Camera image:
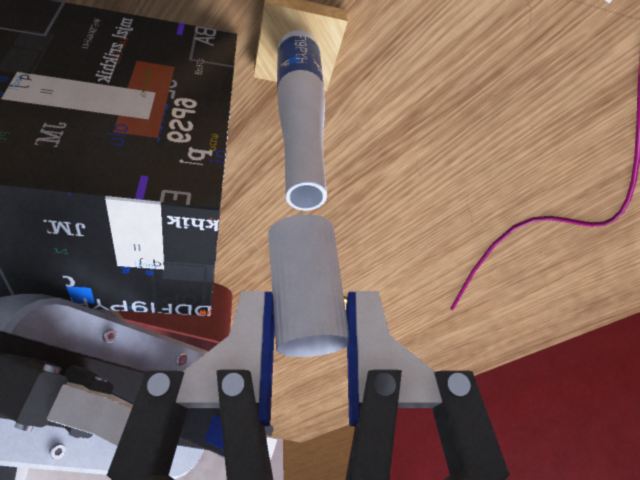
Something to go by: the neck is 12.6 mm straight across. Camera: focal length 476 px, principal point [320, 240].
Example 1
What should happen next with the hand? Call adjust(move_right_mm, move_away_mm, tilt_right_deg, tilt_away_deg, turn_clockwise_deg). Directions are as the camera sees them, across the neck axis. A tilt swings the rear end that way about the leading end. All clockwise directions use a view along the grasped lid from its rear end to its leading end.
adjust(1.9, 11.0, -3, -10, 0)

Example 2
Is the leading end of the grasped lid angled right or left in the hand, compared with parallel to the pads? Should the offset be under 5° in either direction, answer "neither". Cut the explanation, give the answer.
left
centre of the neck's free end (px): [306, 197]
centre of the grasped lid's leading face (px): [301, 231]
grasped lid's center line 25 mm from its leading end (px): [311, 325]
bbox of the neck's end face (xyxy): [285, 182, 326, 210]
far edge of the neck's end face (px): [306, 210]
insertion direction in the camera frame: [-0.06, -0.78, 0.62]
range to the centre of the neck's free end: 14.5 cm
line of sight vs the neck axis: 46.6°
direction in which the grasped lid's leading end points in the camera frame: [-0.11, -0.87, 0.47]

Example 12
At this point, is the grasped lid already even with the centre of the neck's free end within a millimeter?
no
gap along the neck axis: 22 mm
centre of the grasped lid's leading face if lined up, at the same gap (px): [309, 256]
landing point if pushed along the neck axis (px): [298, 170]
